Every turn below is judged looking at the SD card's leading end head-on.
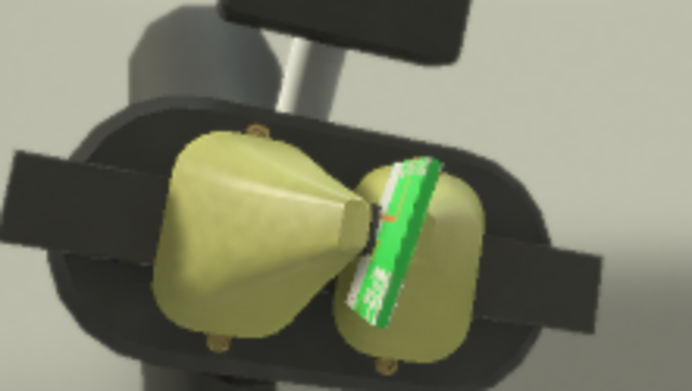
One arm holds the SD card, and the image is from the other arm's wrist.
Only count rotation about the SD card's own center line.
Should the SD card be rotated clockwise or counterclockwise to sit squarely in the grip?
Counterclockwise
